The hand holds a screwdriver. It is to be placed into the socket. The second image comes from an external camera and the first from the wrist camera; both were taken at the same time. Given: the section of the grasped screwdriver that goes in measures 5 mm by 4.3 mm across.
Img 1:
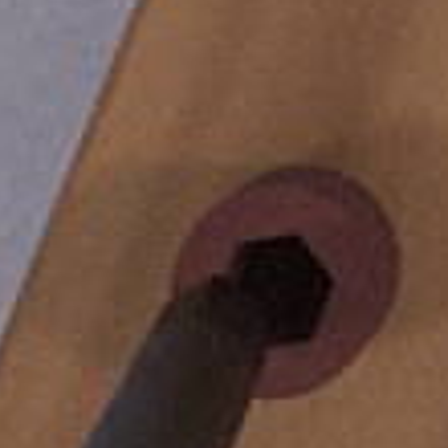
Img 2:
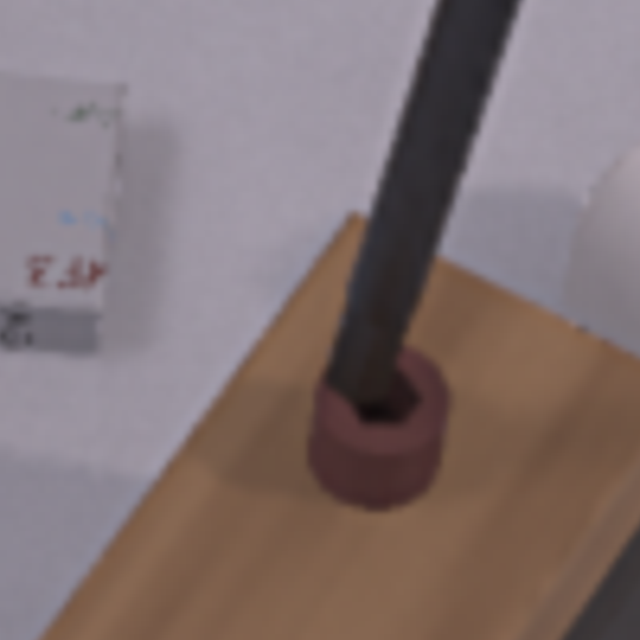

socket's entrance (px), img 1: [274, 291]
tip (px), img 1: [216, 331]
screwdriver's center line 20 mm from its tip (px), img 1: [164, 439]
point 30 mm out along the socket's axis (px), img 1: [124, 429]
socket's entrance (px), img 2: [382, 397]
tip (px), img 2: [356, 377]
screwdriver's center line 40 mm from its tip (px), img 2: [471, 24]
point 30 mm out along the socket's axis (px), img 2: [423, 124]
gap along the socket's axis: 0.0034 m
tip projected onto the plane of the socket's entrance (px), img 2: [352, 406]
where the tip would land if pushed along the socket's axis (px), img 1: [230, 318]
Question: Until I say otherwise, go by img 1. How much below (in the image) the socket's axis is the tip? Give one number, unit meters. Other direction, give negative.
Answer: 0.0011
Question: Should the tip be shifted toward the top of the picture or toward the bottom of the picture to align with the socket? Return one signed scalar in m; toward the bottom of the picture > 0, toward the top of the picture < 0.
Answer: -0.0011
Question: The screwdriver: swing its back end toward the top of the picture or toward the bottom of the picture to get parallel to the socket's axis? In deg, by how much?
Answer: up, 2°
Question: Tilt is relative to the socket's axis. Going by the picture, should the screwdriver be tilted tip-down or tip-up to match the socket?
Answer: tip-down
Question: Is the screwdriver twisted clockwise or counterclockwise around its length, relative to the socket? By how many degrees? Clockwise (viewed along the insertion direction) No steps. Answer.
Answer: counterclockwise, 21°
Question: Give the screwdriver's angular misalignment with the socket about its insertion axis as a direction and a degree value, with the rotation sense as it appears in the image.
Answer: anticlockwise 21 deg
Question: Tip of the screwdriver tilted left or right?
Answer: Left
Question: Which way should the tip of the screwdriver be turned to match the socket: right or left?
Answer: Right
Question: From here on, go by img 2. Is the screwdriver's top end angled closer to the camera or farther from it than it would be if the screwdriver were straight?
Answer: It's angled closer to the camera.
